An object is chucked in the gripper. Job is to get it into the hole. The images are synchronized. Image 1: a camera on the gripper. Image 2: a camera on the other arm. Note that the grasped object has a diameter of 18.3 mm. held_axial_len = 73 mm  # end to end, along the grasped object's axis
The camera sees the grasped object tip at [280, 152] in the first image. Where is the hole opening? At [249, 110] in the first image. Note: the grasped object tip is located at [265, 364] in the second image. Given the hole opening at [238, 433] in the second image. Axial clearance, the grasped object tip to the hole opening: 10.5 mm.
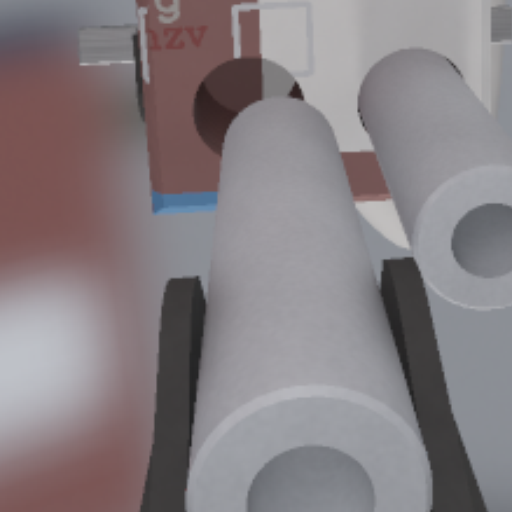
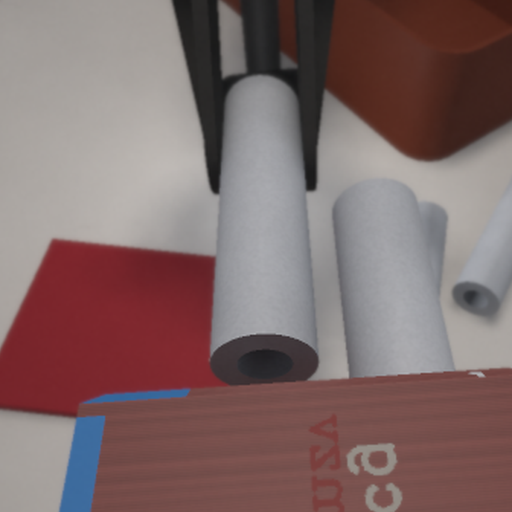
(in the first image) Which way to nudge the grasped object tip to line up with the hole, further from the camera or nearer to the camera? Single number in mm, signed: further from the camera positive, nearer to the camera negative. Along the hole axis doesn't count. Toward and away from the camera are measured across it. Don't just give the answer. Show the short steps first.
The first image: tip at [280, 152], hole at [249, 110]
The second image: tip at [265, 364], hole at [238, 433]
Let g be the gap along the axis, d the offset away from the first image's camera, and s the offset to the right in the first image
s ≈ 4.8 mm
In the first image it looks 6.5 mm out along the axis: 0.34 g + 0.94 d - 0.05 s = 6.5
In the second image it looks 11.2 mm out along the axis: 0.93 g + 0.38 d + 0.06 s = 11.2
Solving: g = 10.3 mm, d = 3.4 mm
Answer: -3.4

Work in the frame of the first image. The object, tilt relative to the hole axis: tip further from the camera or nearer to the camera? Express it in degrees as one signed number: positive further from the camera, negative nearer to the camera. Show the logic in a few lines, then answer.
If it were straight, the object would be seen about 23° from end-on
It's seen about 20° from end-on
Its back end leans 23 - 20 = 3° nearer to the camera, so its tip points further from the camera
Answer: 3
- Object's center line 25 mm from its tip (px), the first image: [286, 219]
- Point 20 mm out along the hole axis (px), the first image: [249, 157]
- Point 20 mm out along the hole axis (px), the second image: [240, 329]
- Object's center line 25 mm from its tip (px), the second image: [263, 255]
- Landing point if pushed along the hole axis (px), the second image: [265, 422]
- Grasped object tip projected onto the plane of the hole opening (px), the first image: [278, 128]

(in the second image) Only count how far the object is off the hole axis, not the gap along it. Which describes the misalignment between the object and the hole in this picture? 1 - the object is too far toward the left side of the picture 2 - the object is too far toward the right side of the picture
2

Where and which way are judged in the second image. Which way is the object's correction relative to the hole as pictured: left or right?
Left

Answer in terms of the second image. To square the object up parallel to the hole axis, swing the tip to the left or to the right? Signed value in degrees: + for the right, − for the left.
0
